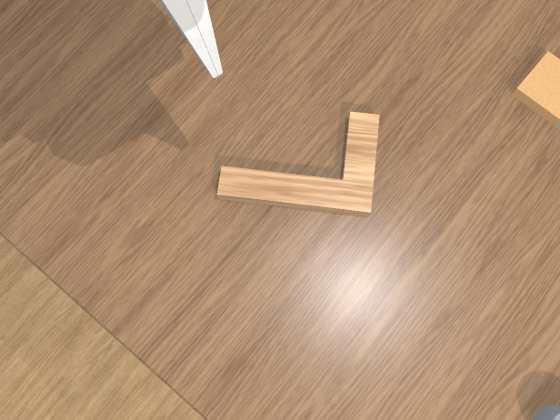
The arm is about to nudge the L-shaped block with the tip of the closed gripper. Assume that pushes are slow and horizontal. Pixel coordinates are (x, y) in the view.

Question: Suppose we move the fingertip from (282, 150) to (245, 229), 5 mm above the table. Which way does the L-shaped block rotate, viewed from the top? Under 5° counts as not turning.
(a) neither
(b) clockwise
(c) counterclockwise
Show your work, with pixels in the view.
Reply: In the view, it goes mostly down.
The center of mass is at (316, 177).
The push's line passes left of the center of mass.
Pushing down, left of the center of mass, turns it counterclockwise.
Answer: c
